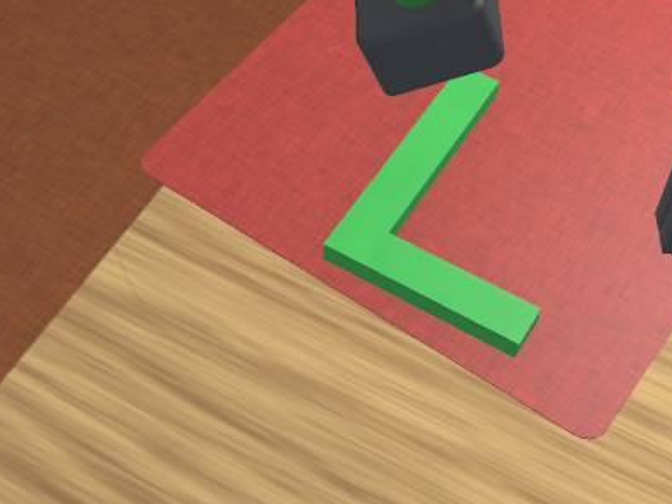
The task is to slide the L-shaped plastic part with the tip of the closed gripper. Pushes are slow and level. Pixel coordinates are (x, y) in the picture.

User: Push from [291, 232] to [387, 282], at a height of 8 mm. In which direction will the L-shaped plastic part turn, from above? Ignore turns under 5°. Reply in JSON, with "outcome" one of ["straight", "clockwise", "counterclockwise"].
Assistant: {"outcome": "counterclockwise"}
